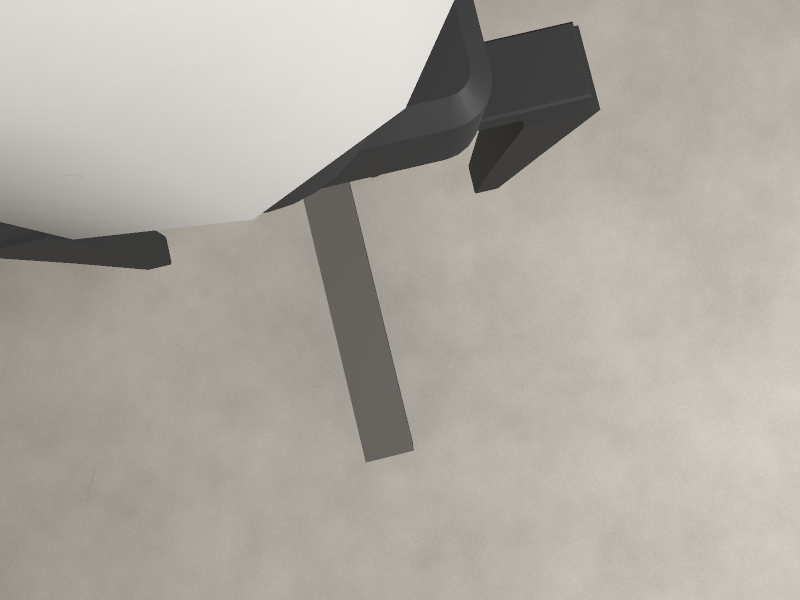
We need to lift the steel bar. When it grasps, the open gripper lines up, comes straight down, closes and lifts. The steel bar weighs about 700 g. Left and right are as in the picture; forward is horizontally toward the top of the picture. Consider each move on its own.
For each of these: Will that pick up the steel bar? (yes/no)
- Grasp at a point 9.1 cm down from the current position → yes
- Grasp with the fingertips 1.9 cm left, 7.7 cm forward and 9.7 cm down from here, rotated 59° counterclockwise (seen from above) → no
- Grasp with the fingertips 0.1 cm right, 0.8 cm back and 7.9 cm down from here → yes
